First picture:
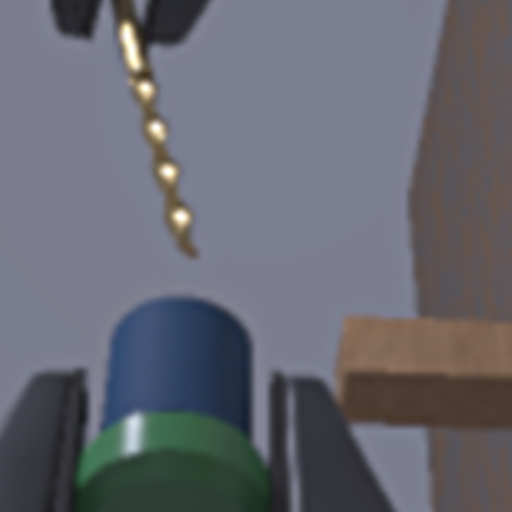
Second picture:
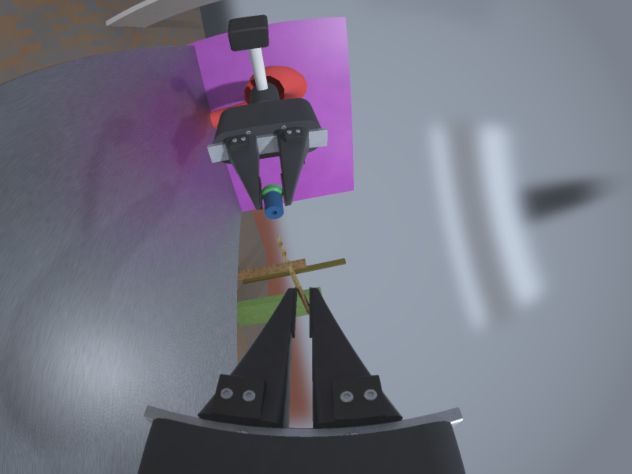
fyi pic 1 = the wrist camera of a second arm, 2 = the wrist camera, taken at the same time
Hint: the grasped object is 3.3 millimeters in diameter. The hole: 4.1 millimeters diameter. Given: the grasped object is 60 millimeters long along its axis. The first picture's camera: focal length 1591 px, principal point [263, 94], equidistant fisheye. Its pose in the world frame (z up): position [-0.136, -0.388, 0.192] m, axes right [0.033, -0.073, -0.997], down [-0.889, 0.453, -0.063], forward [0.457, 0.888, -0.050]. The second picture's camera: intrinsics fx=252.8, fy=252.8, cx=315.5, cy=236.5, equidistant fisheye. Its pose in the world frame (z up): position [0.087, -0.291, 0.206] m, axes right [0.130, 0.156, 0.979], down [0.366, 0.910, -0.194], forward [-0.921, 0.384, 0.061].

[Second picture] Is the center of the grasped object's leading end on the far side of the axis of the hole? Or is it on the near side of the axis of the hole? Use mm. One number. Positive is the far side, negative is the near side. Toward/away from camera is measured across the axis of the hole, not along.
3
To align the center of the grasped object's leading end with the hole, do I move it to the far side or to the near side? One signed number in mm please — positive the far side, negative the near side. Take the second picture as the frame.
-3
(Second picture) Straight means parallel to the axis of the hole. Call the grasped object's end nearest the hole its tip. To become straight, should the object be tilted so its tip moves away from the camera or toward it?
It should be tilted so its tip moves toward the camera.
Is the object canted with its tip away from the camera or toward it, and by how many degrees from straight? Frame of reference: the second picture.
Tip away from the camera, 5°
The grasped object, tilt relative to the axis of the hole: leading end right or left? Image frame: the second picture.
Left
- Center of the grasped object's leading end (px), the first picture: [187, 250]
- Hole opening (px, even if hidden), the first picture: [181, 351]
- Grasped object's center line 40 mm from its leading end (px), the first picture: [134, 47]
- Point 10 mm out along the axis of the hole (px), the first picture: [185, 287]
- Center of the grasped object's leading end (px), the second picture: [277, 237]
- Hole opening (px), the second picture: [274, 212]
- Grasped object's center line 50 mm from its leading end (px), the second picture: [303, 299]
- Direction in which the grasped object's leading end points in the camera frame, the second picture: [-0.38, -0.70, 0.60]
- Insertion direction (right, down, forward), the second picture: [-0.19, -0.79, 0.58]
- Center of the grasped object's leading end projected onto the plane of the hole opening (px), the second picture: [274, 215]
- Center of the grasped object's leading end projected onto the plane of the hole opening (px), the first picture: [180, 372]
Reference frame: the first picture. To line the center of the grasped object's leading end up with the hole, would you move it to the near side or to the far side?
Near side
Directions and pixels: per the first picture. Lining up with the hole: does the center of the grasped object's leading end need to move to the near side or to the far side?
Near side
